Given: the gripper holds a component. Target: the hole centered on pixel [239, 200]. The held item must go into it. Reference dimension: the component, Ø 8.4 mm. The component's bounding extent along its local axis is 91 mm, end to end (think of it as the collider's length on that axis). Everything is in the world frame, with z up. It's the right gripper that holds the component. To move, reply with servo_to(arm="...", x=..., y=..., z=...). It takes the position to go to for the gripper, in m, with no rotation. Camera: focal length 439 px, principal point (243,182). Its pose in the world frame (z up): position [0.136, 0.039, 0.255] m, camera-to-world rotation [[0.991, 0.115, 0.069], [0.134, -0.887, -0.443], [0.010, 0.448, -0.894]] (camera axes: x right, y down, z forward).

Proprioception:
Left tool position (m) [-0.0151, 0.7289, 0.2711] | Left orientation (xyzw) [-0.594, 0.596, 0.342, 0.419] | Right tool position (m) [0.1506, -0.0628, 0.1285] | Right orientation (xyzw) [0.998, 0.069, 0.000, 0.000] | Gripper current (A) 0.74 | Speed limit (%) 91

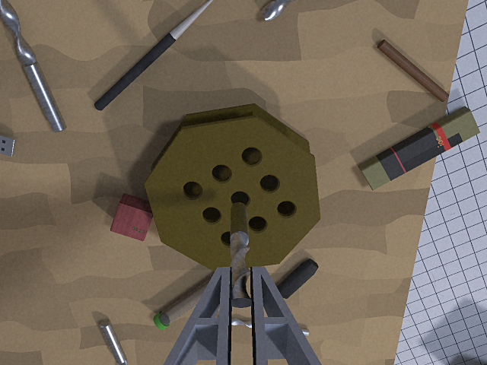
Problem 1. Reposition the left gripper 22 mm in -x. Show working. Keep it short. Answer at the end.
Now at [-0.0151, 0.7289, 0.2711]
Move by [-0.0220, 0.0000, 0.0000]
x: -0.0151 - 0.0220 = -0.0371
y: 0.7289 + 0.0000 = 0.7289
z: 0.2711 + 0.0000 = 0.2711
Answer: servo_to(arm="left", x=-0.0371, y=0.7289, z=0.2711)
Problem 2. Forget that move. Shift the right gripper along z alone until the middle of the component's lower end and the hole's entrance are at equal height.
servo_to(arm="right", x=0.1506, y=-0.0628, z=0.1003)
